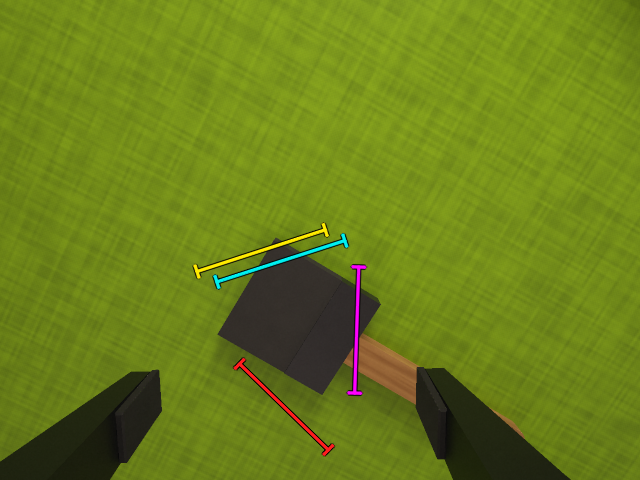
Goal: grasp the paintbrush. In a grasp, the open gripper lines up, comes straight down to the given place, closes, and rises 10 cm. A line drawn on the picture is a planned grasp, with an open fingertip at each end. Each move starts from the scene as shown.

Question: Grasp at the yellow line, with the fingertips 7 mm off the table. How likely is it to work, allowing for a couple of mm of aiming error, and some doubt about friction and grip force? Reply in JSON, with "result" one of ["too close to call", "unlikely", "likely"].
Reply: {"result": "unlikely"}

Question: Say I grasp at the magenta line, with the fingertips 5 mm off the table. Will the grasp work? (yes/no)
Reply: yes

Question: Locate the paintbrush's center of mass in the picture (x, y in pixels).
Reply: [347, 344]
